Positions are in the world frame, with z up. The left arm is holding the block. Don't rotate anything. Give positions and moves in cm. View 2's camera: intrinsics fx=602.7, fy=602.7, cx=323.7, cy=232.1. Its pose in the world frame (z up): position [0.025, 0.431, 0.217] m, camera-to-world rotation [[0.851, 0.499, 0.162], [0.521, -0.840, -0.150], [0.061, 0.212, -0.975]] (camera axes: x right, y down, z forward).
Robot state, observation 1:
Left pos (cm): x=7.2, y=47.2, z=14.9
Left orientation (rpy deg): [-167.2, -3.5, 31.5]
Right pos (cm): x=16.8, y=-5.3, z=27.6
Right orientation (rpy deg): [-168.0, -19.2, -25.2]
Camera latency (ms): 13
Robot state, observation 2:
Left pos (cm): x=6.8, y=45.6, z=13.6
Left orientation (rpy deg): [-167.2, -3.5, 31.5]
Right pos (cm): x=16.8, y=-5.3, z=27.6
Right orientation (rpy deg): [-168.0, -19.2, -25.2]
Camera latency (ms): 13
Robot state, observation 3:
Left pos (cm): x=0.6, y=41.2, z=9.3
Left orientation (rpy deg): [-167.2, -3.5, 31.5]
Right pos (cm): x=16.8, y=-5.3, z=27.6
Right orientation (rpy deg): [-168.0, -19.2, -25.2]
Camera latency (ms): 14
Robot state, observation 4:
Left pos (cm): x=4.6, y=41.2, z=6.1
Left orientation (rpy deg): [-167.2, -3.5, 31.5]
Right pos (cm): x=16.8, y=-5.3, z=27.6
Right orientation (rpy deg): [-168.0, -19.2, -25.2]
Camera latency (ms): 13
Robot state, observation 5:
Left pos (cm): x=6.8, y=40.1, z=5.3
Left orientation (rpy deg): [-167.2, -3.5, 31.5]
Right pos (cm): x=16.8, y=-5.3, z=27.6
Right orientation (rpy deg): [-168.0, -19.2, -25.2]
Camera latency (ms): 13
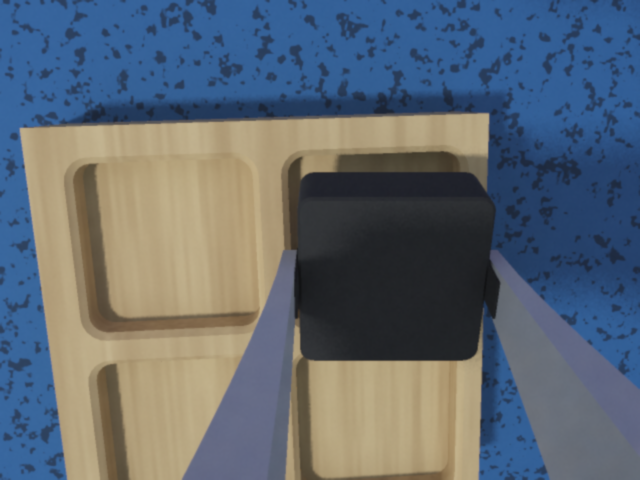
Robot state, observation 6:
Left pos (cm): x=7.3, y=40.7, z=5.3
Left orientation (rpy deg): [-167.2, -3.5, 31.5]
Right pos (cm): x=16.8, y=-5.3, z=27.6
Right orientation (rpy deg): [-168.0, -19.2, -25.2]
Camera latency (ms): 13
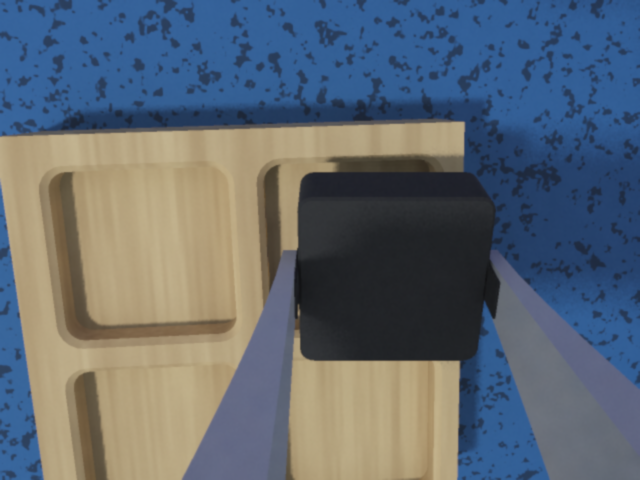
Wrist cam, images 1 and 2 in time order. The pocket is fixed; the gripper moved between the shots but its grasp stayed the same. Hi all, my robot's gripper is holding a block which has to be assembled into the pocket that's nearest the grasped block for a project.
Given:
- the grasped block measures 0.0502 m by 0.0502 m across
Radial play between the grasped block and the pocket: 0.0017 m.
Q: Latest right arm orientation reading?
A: [-168.0, -19.2, -25.2]
